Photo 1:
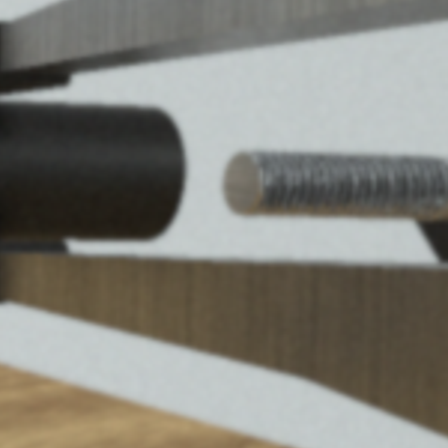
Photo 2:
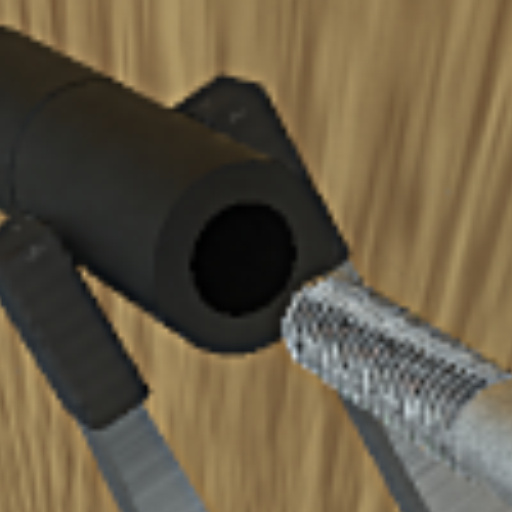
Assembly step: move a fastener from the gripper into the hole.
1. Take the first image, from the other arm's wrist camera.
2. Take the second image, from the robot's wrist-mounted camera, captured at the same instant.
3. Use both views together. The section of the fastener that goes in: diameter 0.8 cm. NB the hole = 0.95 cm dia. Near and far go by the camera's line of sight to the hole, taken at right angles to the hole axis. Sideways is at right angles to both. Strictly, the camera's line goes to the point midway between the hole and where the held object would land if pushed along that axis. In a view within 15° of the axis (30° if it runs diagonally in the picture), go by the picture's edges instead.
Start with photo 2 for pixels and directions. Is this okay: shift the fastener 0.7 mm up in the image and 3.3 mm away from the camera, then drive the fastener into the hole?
No. That move goes the wrong way. Move the fastener 0.7 mm up in the image and 3.3 mm toward the camera. Then slide it straight in.
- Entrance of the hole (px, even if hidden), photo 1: (146, 174)
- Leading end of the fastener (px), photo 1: (240, 183)
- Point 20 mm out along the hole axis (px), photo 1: (290, 178)
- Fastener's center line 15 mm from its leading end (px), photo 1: (350, 186)
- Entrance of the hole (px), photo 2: (243, 259)
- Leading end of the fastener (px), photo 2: (326, 320)
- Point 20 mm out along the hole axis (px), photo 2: (355, 326)
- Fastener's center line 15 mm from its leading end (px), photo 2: (420, 380)
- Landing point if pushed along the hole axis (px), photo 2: (269, 285)
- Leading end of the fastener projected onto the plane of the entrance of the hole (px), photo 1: (161, 181)
